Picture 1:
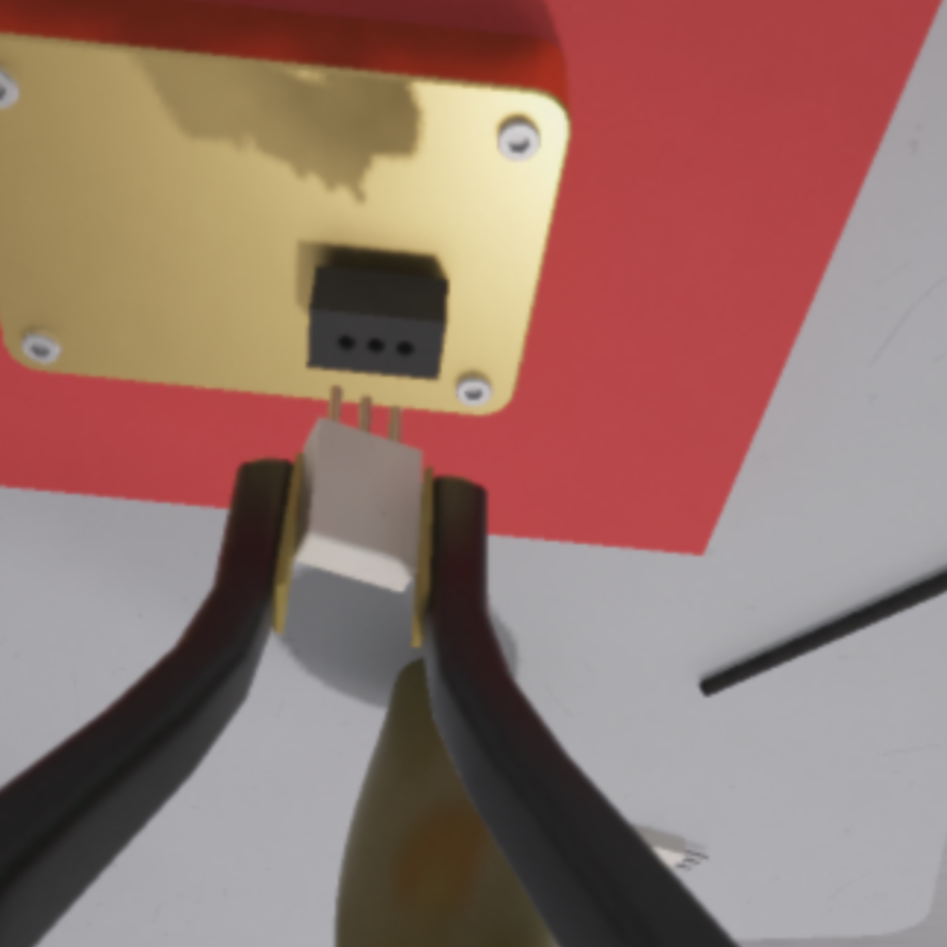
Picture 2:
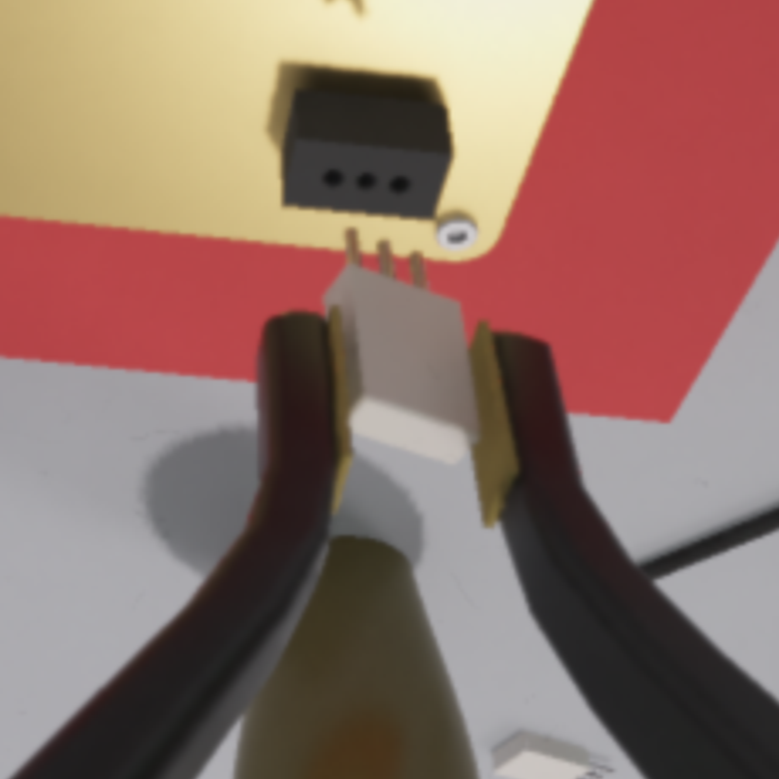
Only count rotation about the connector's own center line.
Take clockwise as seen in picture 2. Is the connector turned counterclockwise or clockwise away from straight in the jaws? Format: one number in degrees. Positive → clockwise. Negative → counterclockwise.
19
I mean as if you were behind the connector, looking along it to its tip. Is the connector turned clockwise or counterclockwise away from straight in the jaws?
clockwise
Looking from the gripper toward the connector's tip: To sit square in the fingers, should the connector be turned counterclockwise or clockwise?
counterclockwise
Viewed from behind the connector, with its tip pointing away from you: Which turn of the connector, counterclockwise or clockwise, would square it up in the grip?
counterclockwise
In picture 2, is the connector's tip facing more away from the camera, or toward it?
away
